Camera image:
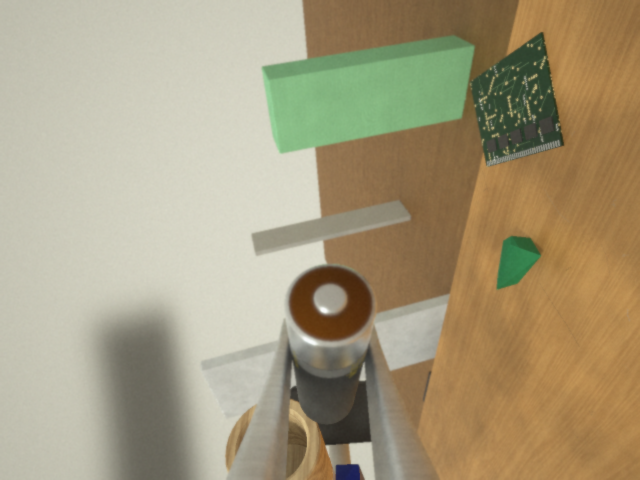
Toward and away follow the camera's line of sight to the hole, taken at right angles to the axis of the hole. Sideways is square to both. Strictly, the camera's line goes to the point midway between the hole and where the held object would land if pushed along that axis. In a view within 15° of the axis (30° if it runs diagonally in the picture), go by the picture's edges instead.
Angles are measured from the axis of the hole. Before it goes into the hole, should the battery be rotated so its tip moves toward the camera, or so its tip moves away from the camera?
It should be rotated so its tip moves toward the camera.

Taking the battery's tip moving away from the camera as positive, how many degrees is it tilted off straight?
14°

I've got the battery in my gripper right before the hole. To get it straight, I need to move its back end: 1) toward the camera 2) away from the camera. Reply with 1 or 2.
2

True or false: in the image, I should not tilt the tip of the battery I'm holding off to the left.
True

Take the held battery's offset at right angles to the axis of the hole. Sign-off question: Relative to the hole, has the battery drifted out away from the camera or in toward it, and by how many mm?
Out away from the camera, 3.5 mm

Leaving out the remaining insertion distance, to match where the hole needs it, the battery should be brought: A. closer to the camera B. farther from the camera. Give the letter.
A

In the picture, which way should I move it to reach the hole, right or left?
left

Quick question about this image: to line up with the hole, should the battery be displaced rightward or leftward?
It should be displaced leftward.
